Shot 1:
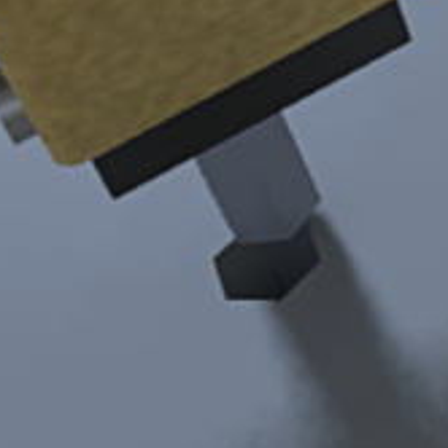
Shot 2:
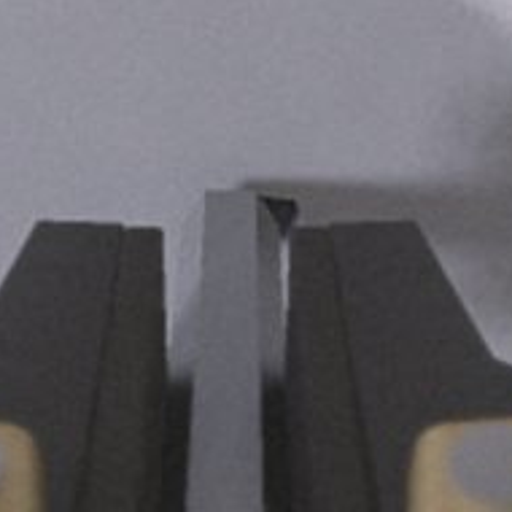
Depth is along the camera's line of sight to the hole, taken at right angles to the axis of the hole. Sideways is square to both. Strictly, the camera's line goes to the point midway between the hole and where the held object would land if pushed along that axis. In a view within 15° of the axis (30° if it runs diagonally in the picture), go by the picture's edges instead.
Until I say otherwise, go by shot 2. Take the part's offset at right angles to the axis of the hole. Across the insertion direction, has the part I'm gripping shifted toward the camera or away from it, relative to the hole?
It has shifted toward the camera.
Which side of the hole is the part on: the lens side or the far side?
the lens side
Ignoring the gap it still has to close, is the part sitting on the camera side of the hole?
Yes
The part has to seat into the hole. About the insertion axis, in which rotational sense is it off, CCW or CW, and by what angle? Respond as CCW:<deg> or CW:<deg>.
CCW:8.7
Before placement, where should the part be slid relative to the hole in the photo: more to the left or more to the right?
It should be slid more to the right.
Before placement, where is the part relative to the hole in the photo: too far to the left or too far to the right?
It's too far to the left.
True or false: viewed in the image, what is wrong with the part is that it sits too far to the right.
False
